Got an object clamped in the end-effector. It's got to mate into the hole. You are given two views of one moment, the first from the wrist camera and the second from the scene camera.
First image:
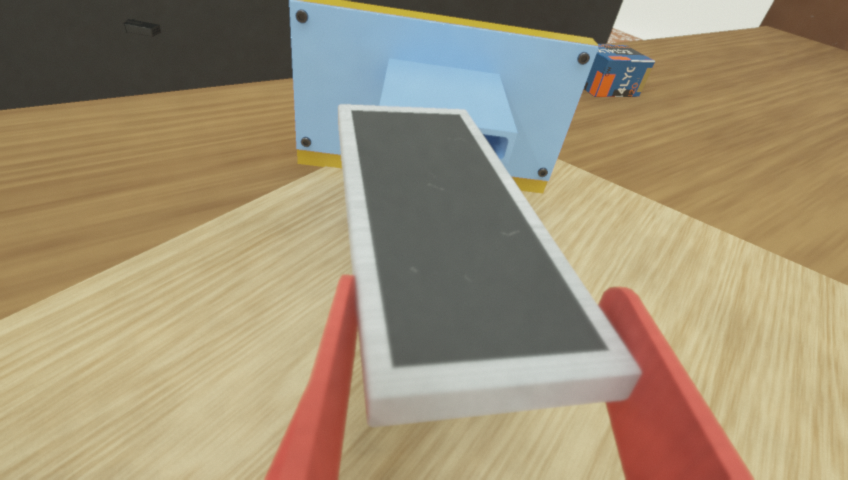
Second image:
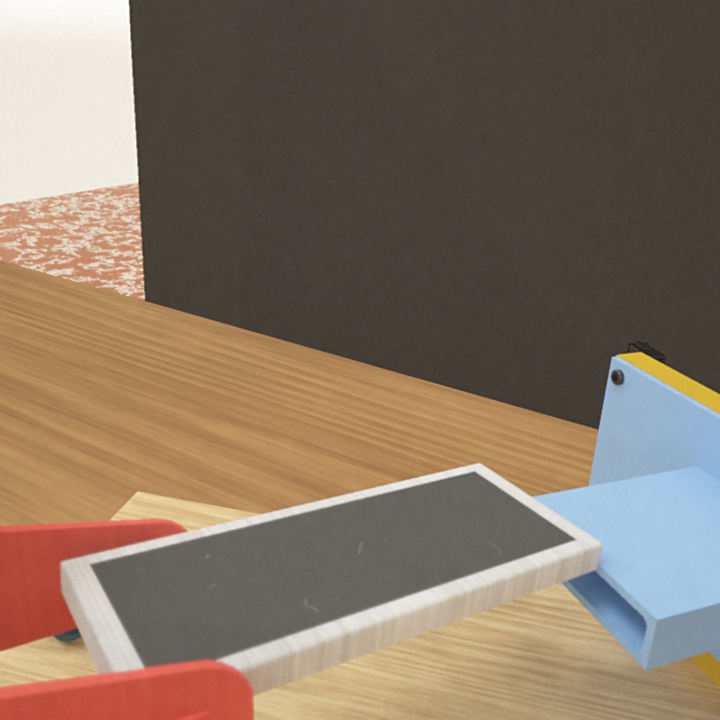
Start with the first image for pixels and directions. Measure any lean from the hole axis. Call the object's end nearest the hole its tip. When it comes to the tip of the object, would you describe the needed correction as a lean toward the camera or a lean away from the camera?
Toward
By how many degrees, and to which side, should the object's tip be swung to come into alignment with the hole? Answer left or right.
11 degrees, right
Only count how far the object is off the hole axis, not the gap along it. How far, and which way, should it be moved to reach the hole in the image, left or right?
16.0 mm right
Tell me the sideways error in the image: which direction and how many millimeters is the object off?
Left, 16.0 mm
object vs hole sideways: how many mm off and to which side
16.0 mm, left
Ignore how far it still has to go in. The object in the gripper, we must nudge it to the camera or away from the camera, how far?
Away from the camera, 11.6 mm.
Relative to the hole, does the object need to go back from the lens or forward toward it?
Back from the lens, 11.6 mm.
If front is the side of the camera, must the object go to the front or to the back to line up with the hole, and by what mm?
To the back, 11.6 mm.
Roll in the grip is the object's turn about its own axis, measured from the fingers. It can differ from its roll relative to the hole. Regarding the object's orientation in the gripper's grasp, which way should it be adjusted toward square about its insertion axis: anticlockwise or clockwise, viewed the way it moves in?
Anticlockwise
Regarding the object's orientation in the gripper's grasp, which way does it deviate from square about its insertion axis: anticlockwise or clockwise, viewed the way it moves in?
Clockwise
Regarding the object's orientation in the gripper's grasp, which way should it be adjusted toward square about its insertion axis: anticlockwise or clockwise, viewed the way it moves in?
Anticlockwise
